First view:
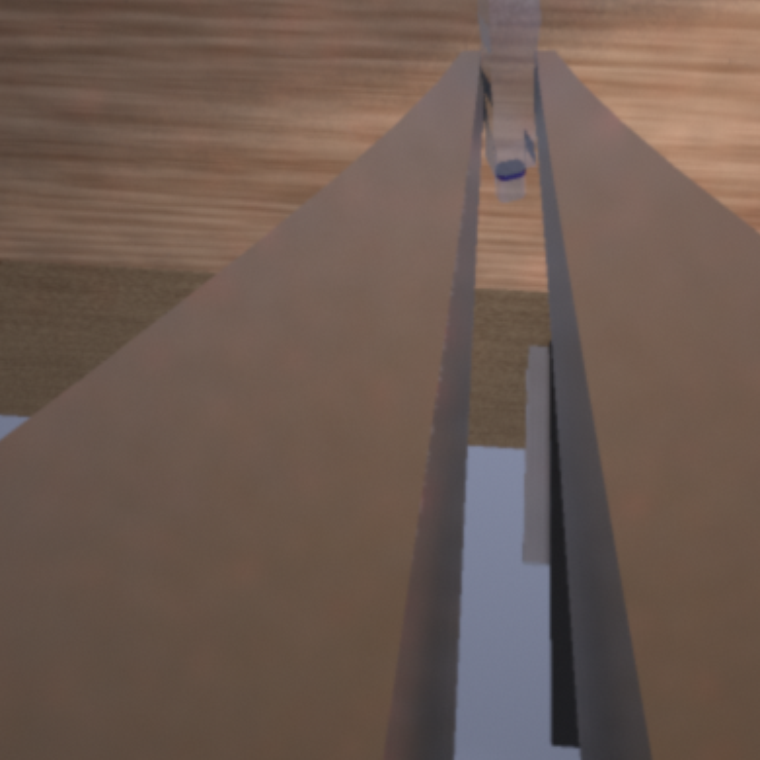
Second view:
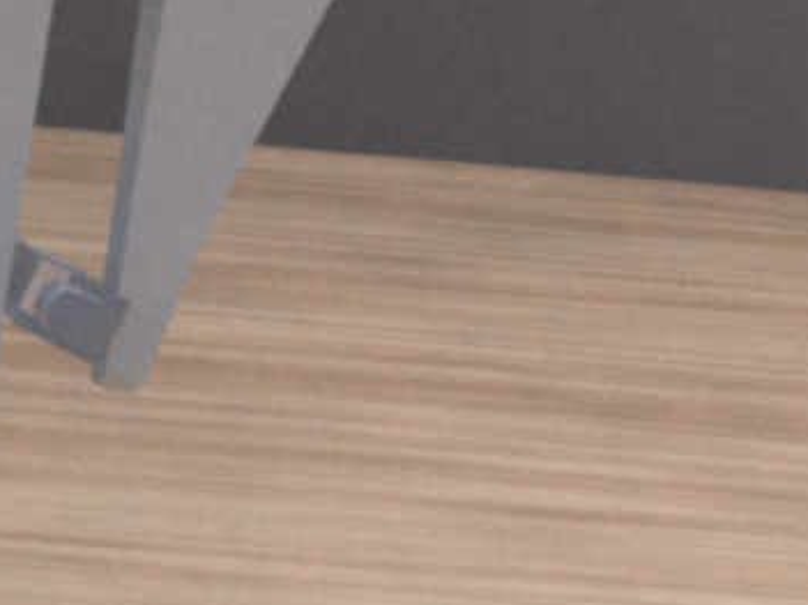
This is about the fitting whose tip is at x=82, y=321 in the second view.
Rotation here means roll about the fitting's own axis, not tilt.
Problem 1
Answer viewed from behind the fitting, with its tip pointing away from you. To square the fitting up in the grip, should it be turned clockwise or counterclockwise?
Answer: clockwise
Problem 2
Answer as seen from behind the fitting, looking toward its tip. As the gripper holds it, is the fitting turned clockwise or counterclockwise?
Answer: counterclockwise
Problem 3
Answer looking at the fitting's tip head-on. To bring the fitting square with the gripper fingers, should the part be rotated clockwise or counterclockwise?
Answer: counterclockwise
